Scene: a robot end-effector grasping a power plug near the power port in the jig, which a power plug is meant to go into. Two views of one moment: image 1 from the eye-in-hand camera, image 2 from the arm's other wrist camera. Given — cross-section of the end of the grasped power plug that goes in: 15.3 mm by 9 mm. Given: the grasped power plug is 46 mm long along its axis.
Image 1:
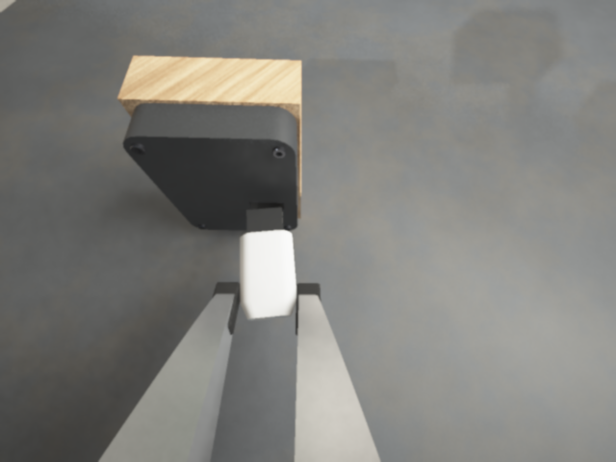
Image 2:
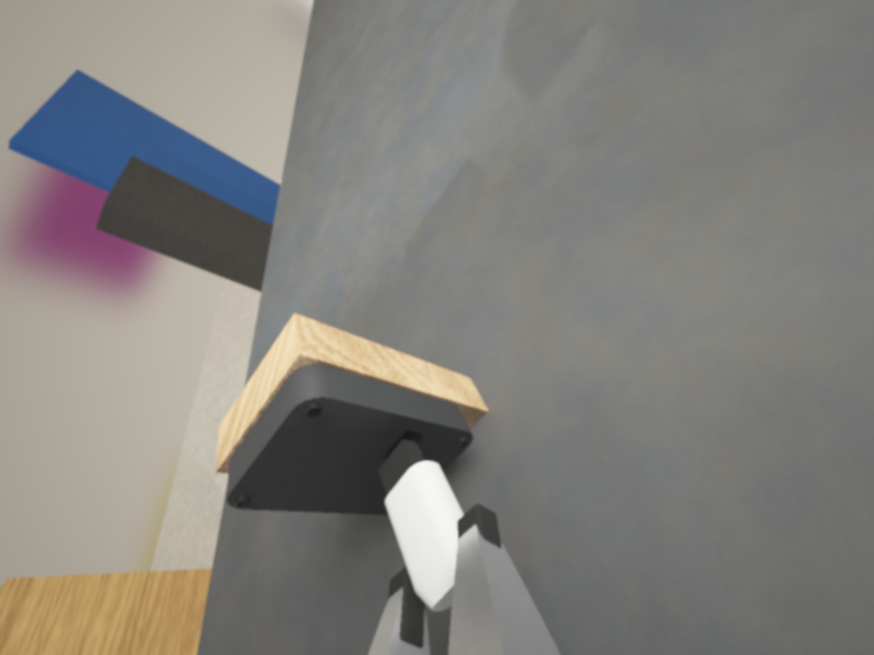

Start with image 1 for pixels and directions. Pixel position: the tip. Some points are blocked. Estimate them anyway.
x=265, y=212

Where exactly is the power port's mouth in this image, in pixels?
x=267, y=207

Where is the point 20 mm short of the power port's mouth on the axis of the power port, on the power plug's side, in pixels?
x=264, y=247

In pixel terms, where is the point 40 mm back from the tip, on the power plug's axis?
x=269, y=302

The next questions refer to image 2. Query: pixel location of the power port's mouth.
x=404, y=446

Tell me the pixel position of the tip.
x=400, y=456

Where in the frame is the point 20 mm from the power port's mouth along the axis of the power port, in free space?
x=420, y=497

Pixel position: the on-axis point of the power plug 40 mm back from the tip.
x=447, y=570

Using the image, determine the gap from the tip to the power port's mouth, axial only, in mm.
5 mm

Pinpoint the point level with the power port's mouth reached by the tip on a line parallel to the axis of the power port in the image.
x=396, y=445

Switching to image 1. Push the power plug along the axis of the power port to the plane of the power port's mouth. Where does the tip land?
x=266, y=203

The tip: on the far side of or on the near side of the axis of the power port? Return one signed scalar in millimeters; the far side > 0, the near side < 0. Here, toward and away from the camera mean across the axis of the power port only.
-3

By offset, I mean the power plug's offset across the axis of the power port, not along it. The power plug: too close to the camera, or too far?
Too close

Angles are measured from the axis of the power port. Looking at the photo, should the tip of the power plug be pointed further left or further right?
It should be pointed further right.

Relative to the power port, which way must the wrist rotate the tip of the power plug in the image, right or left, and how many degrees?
Right, 6 degrees

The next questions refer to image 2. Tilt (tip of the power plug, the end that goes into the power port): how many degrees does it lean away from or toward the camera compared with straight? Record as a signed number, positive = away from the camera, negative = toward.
4°

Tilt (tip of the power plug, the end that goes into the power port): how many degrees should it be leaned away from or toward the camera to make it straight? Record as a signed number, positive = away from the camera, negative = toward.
-4°
